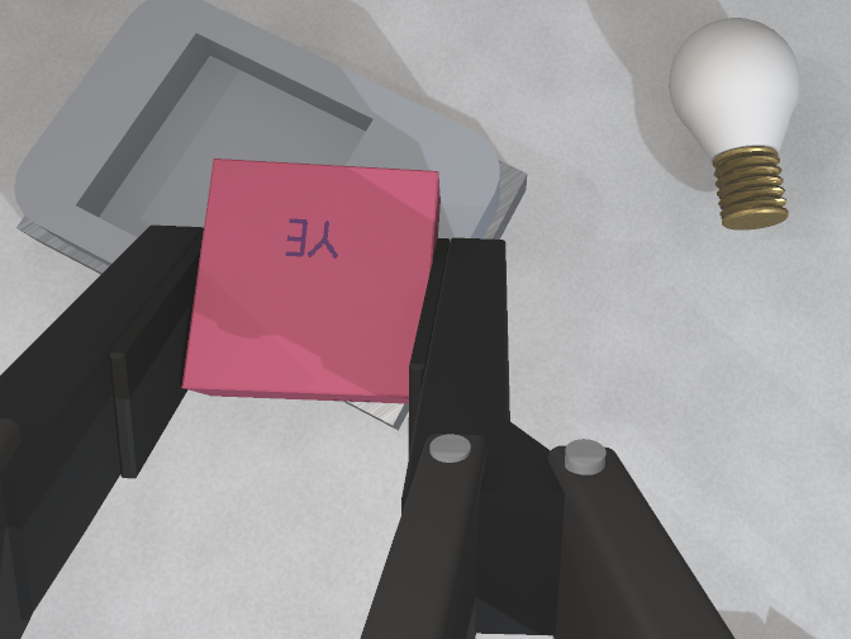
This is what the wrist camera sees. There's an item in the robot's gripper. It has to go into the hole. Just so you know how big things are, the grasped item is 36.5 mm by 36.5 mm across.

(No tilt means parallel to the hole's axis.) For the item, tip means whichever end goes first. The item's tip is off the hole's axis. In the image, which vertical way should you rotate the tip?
Down
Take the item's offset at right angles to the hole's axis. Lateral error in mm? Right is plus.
21.9 mm
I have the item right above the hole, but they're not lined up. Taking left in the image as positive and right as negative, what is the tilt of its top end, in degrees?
-2.4°
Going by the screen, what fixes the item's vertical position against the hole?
Bring it higher
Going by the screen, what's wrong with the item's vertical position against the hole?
It's low
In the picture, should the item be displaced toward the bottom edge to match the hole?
No
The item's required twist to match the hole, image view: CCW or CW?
CW
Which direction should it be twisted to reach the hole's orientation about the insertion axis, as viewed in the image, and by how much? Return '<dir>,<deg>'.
clockwise,24.5
